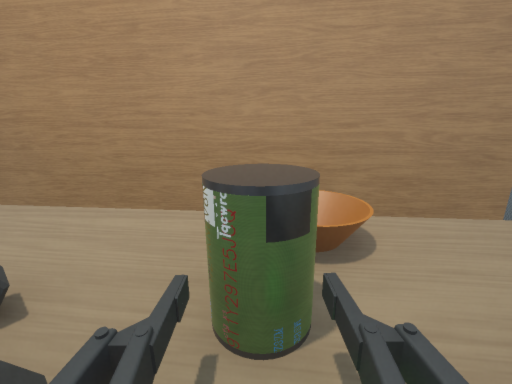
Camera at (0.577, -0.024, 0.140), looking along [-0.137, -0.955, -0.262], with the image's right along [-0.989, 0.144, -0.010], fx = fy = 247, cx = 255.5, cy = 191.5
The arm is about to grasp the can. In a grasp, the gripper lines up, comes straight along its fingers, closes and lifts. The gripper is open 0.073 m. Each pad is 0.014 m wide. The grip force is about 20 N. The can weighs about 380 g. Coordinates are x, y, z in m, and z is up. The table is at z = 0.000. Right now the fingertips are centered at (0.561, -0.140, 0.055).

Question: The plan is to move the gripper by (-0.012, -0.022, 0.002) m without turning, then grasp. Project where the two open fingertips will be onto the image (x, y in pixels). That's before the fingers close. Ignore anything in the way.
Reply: (212, 258) and (327, 257)

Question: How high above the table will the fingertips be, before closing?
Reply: 0.057 m

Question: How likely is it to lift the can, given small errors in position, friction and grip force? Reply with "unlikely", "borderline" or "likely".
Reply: borderline
